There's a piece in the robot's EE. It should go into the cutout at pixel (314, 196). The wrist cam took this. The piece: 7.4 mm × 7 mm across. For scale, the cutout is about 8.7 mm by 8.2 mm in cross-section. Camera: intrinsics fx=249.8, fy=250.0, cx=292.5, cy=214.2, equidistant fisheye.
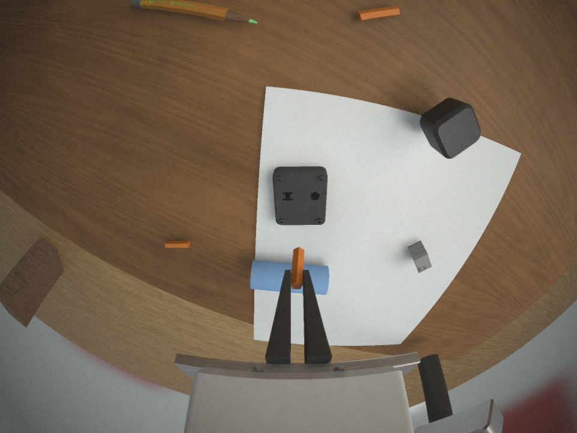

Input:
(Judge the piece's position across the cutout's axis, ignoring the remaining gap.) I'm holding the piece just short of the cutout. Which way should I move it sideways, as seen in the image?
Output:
Right.

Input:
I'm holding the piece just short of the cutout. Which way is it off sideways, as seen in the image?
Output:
Left.

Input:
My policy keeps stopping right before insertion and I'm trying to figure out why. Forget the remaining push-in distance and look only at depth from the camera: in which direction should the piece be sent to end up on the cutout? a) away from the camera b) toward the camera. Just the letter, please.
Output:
b

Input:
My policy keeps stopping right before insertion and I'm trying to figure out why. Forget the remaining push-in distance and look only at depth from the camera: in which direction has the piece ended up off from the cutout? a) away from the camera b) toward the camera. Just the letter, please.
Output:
a

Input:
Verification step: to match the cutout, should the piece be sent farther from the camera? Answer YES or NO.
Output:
NO
